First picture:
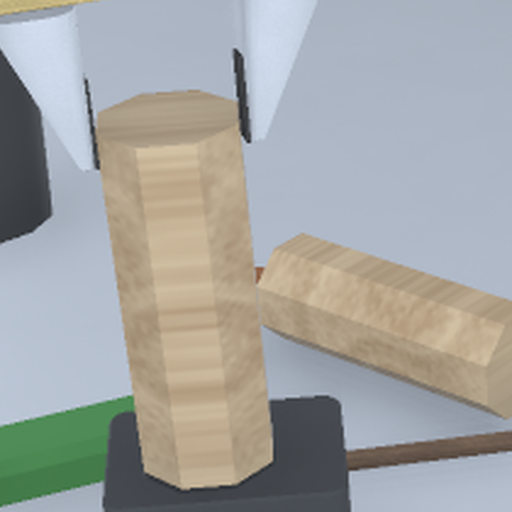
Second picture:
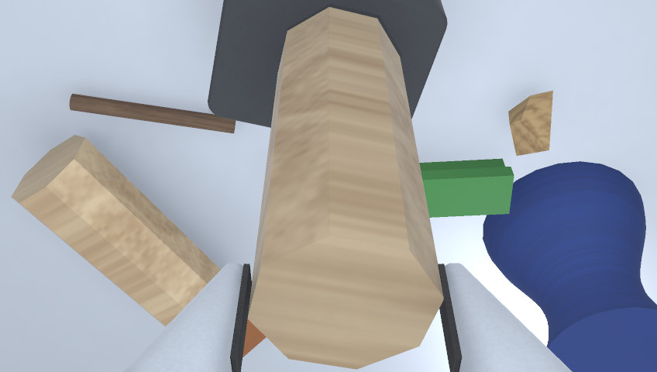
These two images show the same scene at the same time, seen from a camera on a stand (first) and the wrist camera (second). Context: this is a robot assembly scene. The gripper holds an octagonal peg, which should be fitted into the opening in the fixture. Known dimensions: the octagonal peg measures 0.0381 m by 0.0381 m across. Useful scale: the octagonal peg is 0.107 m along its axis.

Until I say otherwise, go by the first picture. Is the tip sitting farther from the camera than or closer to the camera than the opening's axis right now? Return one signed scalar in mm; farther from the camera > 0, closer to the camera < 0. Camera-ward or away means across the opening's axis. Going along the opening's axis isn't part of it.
+0.1
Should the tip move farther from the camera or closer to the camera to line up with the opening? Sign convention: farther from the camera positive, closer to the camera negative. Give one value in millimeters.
-0.1
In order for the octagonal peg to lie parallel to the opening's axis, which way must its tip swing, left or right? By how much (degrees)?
0°
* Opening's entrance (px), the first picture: (208, 456)
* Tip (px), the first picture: (209, 452)
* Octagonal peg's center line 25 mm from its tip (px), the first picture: (200, 380)
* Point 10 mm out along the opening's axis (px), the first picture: (204, 427)
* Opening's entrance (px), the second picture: (339, 63)
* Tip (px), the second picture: (338, 65)
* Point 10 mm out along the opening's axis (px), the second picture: (339, 77)
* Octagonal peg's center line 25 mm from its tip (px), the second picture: (339, 103)
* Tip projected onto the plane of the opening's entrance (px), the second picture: (338, 63)
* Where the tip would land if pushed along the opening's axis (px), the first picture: (209, 455)
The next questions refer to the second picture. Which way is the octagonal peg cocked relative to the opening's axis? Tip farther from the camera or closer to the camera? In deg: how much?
0°
